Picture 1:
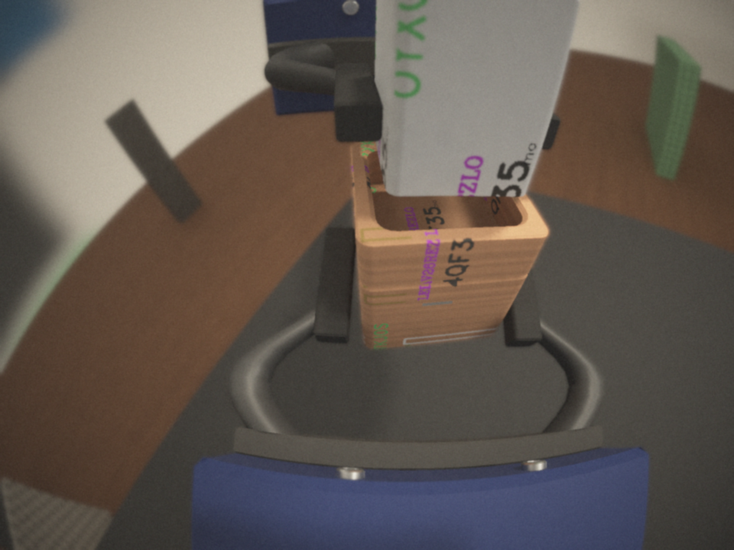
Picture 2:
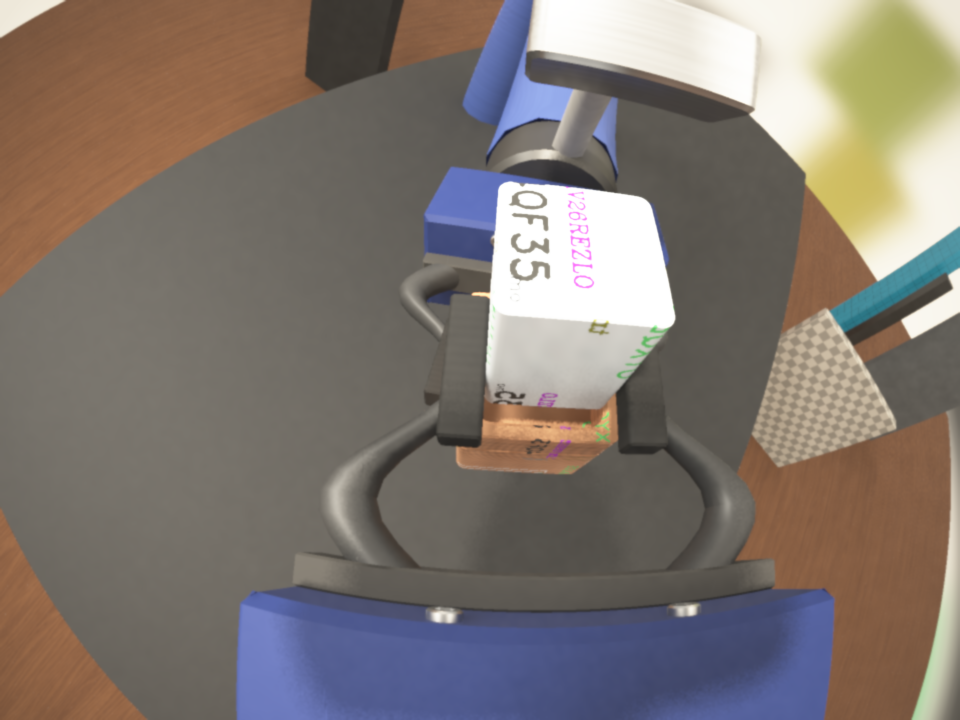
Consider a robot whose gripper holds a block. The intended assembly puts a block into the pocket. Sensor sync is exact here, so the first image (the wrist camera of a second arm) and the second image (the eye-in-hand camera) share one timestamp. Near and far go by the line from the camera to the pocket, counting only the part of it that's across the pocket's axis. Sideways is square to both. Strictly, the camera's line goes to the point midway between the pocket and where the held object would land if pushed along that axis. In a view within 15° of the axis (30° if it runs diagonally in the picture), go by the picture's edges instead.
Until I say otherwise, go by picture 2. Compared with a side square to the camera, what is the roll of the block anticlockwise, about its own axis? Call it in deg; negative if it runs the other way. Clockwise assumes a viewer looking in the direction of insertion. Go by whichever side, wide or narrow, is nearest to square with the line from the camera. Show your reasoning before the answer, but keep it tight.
Across its leading end, its midline runs from (486, 346) to (602, 354)
Square to the camera, that would run from (490, 330) to (601, 371)
So it's rolled about 18° anticlockwise
=> +18

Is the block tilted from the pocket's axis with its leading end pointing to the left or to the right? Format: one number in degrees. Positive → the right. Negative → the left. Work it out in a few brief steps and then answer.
Leading end at (546, 350)
30 mm back along its center line: (574, 270)
If it were straight, that would be at (579, 270)
The difference has a component of 4.2 px to the left
At about 6.04 px/mm, that's 4.2 / 6.04 = 0.7 mm
Its tail end leans asin(0.7 / 30) = 1° that way, so its leading end points to the right
=> +1

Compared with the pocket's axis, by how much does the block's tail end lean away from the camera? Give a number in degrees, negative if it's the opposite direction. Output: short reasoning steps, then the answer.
If it were straight, the block would be seen about 29° from end-on
It's seen about 28° from end-on
Its tail end leans 29 - 28 = 1° nearer to the camera, so its leading end points further from the camera
=> -1

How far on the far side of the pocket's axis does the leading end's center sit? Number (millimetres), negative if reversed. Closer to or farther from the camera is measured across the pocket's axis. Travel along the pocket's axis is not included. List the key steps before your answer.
Picture 2: leading end at (546, 350), pocket at (541, 363)
Picture 1: leading end at (444, 158), pocket at (440, 178)
Let g be the gap along the axis, d the offset away from picture 2's camera, and s the offset to the right in picture 2
s ≈ -0.2 mm
In picture 2 it looks 3.0 mm out along the axis: 0.46 g + 0.89 d = 3.0
In picture 1 it looks 4.4 mm out along the axis: 0.84 g - 0.54 d + 0.02 s = 4.4
Solving: g = 5.6 mm, d = 0.5 mm
=> +0.5

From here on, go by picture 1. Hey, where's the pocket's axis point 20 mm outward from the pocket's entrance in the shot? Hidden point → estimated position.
(451, 90)

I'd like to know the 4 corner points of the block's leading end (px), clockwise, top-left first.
(372, 129), (481, 133), (528, 198), (386, 197)

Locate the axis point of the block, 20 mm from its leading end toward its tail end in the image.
(458, 63)

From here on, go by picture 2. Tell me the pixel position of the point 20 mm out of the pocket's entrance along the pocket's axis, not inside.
(559, 320)

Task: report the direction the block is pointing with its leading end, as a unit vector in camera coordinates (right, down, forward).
[-0.03, 0.43, 0.90]

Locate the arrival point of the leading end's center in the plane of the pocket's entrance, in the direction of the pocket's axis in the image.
(541, 361)

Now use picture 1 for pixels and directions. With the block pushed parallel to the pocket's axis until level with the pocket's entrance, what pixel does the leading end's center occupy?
(440, 180)

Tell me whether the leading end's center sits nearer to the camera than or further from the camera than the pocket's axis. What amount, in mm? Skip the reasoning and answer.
nearer, 0.5 mm
